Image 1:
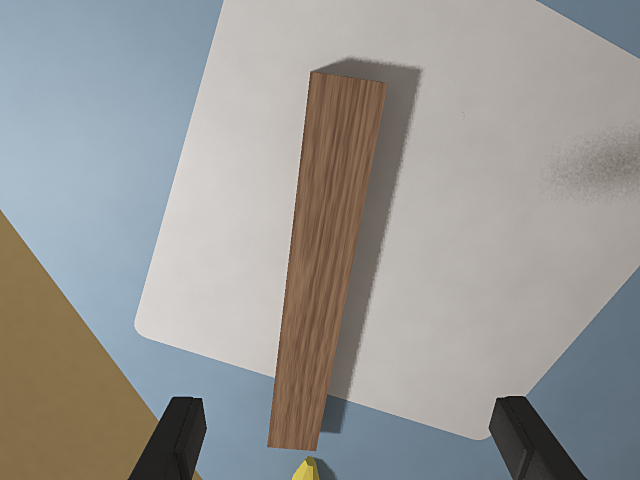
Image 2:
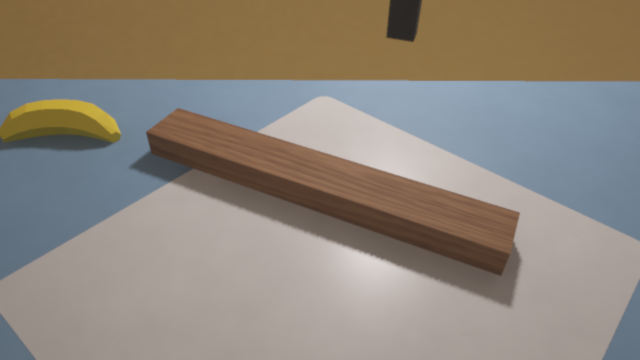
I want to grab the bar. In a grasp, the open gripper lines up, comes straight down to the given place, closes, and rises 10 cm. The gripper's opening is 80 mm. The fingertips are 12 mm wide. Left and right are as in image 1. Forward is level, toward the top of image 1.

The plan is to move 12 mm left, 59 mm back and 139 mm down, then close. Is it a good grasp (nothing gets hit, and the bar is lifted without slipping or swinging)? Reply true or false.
true
